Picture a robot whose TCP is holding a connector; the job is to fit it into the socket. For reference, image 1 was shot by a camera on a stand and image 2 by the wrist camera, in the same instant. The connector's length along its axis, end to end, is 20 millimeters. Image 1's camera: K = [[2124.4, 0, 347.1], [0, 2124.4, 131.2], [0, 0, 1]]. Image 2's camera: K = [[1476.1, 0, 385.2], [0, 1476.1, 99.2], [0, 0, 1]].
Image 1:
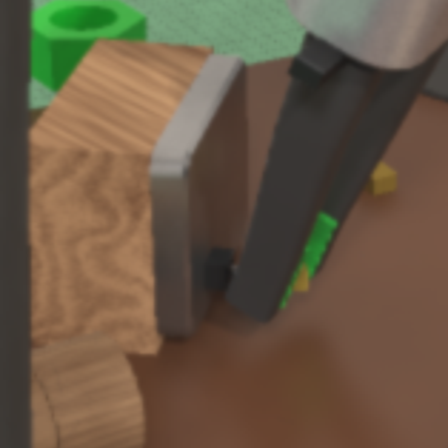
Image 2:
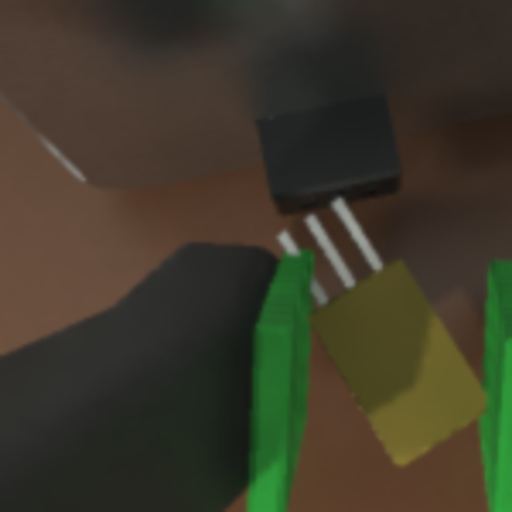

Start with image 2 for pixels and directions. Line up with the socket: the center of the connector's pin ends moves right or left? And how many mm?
3 mm right
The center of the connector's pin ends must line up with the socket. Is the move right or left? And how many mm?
3 mm right
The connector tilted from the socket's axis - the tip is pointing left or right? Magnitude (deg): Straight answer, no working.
20 degrees left
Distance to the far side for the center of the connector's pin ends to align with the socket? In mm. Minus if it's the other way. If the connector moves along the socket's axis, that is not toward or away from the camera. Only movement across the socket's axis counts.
-1
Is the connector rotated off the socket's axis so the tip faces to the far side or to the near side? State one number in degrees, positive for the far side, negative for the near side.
-2
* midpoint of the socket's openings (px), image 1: [231, 269]
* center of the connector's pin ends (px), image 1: [233, 277]
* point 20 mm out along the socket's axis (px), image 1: [301, 276]
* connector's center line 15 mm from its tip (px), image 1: [286, 274]
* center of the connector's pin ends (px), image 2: [309, 219]
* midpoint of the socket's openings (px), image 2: [338, 196]
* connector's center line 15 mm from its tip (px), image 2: [409, 379]
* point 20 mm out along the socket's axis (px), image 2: [390, 446]
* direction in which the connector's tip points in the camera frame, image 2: [-0.53, -0.83, 0.18]
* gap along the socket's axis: 1 mm
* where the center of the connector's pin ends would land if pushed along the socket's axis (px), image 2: [306, 205]
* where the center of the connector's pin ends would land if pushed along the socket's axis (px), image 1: [229, 277]
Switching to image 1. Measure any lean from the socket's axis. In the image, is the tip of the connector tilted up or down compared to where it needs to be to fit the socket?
down
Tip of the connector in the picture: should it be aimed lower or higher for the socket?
higher
